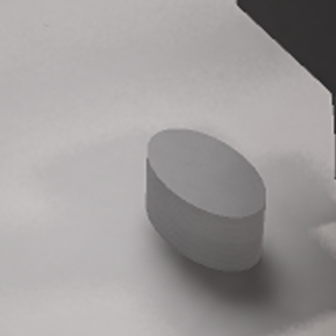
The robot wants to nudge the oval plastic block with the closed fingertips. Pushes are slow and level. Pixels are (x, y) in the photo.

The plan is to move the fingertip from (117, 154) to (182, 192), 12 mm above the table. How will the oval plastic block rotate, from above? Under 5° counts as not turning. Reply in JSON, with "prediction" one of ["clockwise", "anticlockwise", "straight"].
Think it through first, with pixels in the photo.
In the photo, it goes mostly right.
The center of mass is at (204, 198). Projected to the push's height, it's at (204, 205).
The push's line passes through the center of mass.
Pushing right, through the center of mass, slides it with almost no turn.
Answer: {"prediction": "straight"}
